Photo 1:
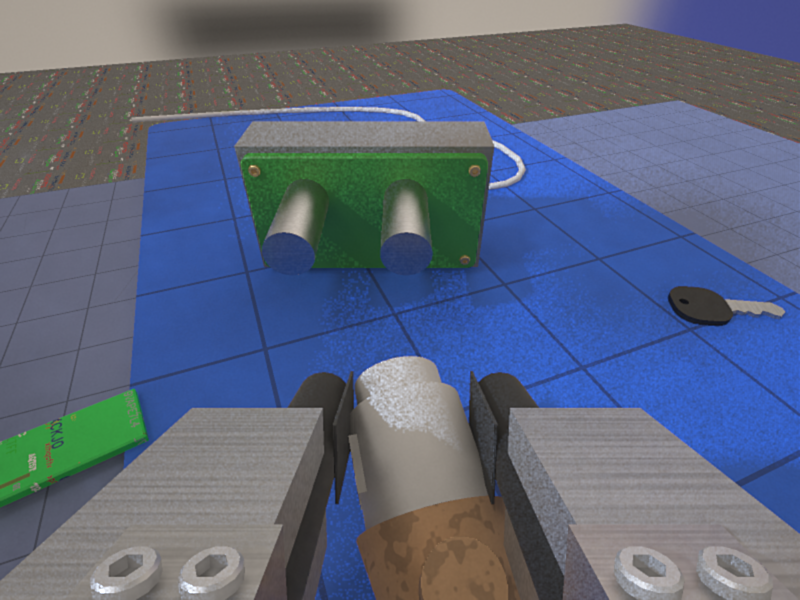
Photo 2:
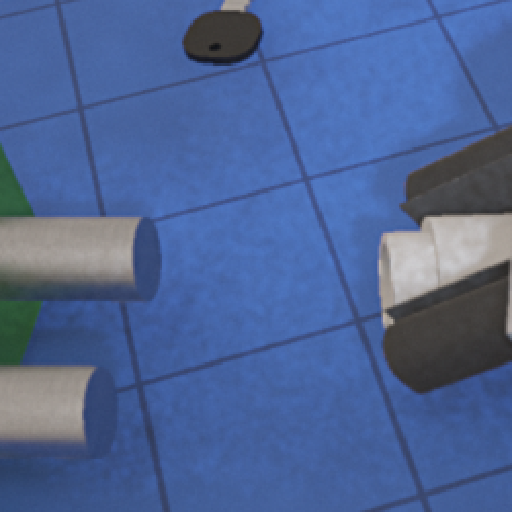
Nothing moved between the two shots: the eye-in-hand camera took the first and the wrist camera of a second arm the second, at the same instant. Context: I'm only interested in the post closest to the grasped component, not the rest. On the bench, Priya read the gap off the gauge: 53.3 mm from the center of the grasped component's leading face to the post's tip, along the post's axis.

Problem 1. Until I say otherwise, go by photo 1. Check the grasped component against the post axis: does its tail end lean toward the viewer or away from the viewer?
Away
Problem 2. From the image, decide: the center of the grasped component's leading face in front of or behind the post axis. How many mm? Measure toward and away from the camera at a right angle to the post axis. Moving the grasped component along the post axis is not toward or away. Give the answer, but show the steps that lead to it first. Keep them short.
Photo 1: leading end at [396, 379], post at [406, 254]
Photo 2: leading end at [386, 286], post at [147, 259]
Let g be the gap along the axis, d the offset away from photo 1's camera, and s the offset to the right in photo 1
s ≈ -3.2 mm
In photo 1 it looks 34.3 mm out along the axis: 0.56 g + 0.83 d + 0.01 s = 34.3
In photo 2 it looks 50.7 mm out along the axis: 0.94 g + 0.25 d + 0.23 s = 50.7
Solving: g = 53.3 mm, d = 5.4 mm
So: Behind, 5.4 mm
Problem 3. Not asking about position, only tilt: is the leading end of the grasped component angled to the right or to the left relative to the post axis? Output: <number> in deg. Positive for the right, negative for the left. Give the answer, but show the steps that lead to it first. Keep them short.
Leading end at [396, 379]
30 mm back along its center line: [424, 490]
If it were straight, that would be at [394, 484]
The difference has a component of 29.8 px to the right
At about 4.36 px/mm, that's 29.8 / 4.36 = 6.8 mm
Its tail end leans asin(6.8 / 30) = 13° that way, so its leading end points to the left
So: -13
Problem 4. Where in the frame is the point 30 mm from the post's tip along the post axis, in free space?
[407, 309]
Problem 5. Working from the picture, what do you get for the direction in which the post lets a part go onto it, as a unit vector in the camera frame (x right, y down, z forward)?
[0.00, -0.65, 0.76]
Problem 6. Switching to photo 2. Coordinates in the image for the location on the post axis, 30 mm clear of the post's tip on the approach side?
[280, 259]
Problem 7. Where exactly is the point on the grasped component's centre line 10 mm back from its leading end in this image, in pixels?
[430, 284]
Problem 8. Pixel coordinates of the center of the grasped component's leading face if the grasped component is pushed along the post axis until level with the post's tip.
[150, 285]
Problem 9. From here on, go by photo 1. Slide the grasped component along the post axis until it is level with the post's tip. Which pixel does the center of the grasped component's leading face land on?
[397, 266]
